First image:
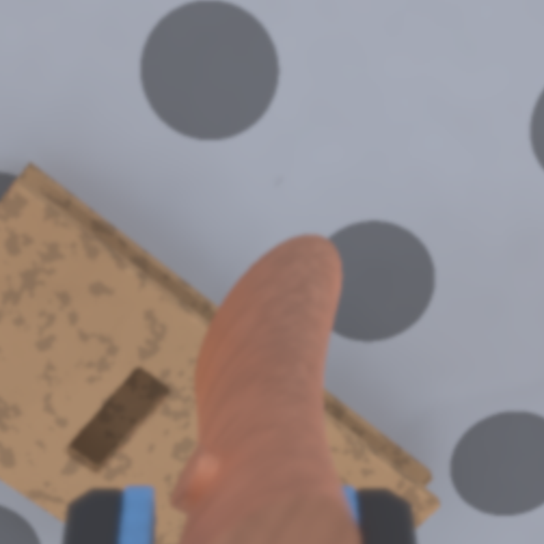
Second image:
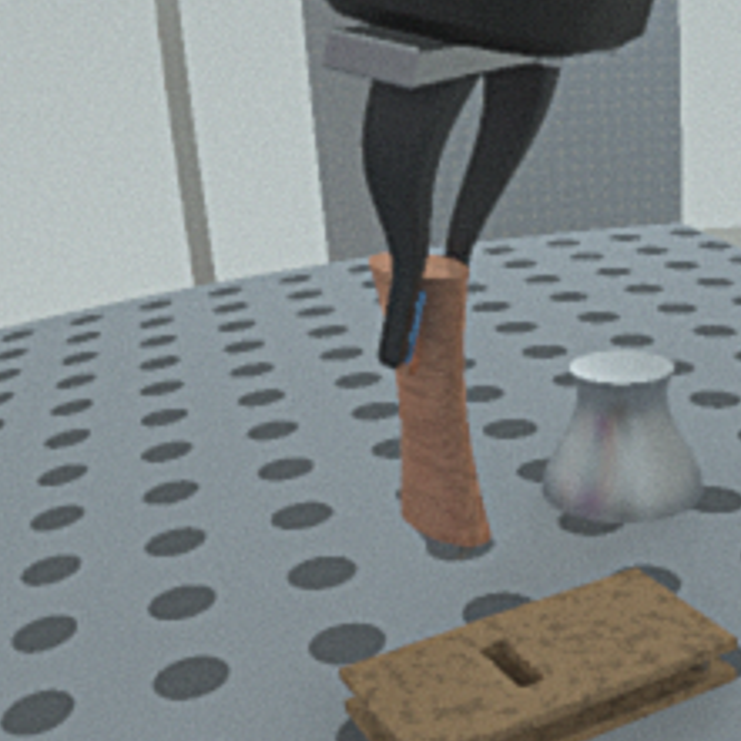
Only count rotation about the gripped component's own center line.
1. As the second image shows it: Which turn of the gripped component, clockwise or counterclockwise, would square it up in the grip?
counterclockwise
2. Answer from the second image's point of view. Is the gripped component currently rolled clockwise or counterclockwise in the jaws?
clockwise
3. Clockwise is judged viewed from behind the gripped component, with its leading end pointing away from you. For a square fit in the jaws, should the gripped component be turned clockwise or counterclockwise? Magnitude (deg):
29° counterclockwise
